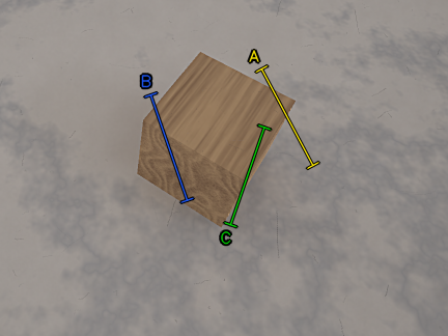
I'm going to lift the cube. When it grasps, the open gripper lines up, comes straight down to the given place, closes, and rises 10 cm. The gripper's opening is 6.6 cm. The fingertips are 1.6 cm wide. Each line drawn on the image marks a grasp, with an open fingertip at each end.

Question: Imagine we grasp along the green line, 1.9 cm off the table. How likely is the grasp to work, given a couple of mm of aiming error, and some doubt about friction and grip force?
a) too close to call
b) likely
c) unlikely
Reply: b
